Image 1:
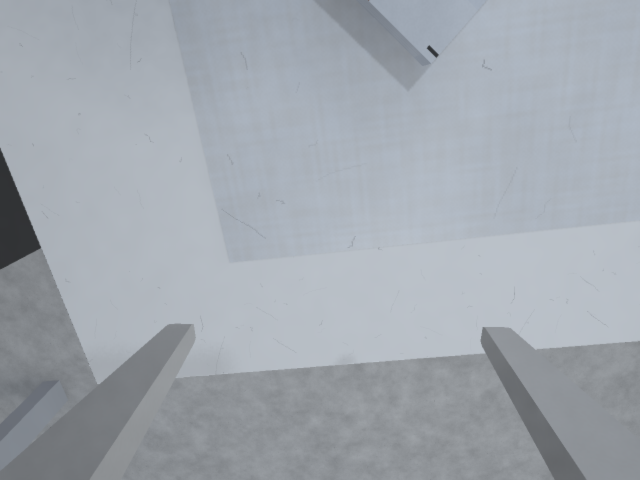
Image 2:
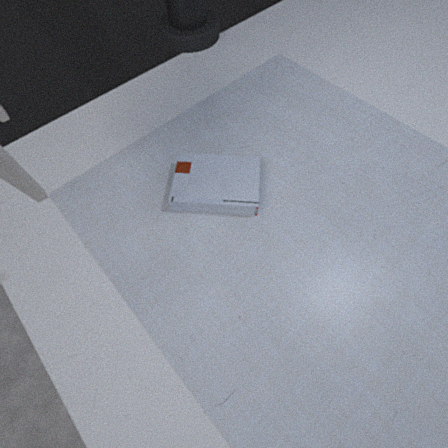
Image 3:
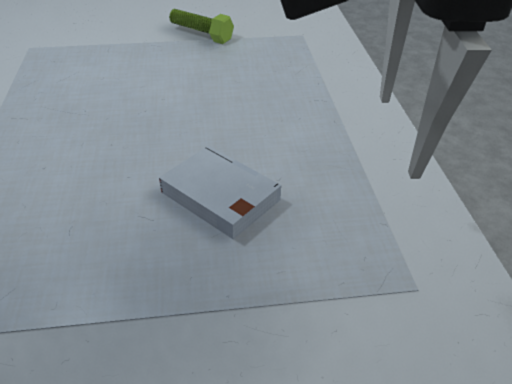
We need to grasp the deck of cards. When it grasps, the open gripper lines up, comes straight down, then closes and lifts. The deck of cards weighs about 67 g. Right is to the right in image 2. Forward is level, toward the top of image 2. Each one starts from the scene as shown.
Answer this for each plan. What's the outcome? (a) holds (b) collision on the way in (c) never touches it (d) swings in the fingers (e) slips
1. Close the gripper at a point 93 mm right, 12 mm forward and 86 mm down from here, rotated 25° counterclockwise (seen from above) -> e
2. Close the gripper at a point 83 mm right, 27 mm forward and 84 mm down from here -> e
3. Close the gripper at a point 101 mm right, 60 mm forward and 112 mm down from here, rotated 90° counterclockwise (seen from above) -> b
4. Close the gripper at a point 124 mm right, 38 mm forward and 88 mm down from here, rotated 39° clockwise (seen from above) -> a
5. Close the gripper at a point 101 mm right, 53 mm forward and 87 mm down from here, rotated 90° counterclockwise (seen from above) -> e
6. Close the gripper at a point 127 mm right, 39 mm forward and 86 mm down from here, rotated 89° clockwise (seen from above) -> b
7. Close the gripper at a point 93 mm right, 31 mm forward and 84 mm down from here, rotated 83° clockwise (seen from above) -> b
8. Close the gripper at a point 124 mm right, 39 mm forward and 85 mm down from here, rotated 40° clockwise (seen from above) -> a
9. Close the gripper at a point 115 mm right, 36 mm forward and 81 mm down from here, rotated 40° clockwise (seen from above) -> a
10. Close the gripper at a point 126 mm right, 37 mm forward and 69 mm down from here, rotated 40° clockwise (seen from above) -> c
